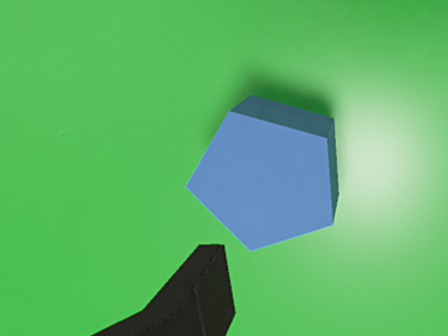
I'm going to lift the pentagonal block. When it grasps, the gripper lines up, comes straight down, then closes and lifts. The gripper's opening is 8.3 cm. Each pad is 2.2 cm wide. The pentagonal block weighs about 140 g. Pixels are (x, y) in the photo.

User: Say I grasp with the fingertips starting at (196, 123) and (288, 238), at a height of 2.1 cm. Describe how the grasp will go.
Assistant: It's held firmly, and lifts cleanly.
